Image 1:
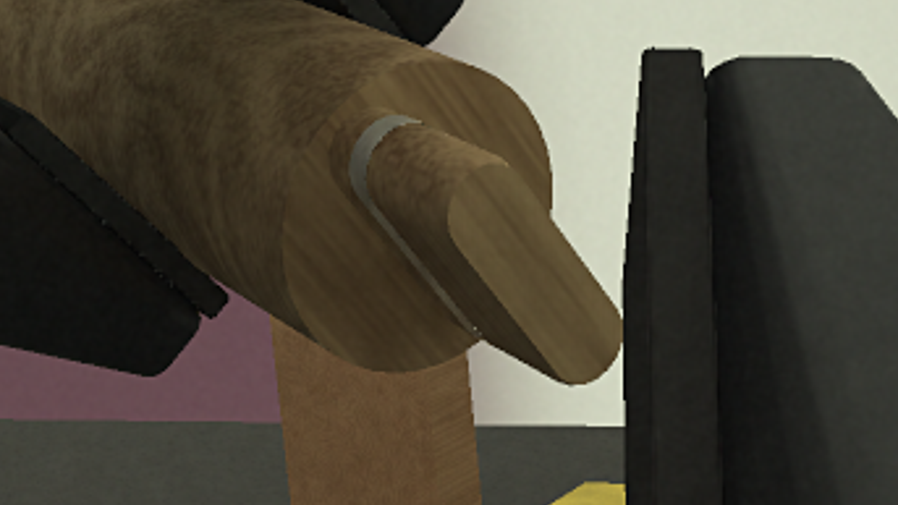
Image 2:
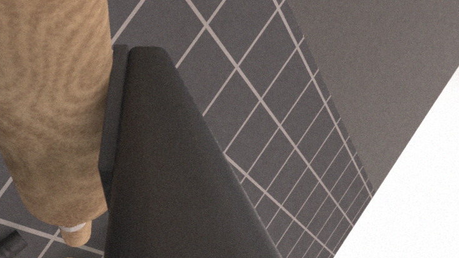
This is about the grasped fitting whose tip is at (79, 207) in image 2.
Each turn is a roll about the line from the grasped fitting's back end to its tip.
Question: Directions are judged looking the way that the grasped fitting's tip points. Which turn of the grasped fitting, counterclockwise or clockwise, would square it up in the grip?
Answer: clockwise
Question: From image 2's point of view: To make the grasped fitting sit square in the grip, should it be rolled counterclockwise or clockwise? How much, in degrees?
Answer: clockwise, 4°
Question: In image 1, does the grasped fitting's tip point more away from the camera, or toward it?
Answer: toward
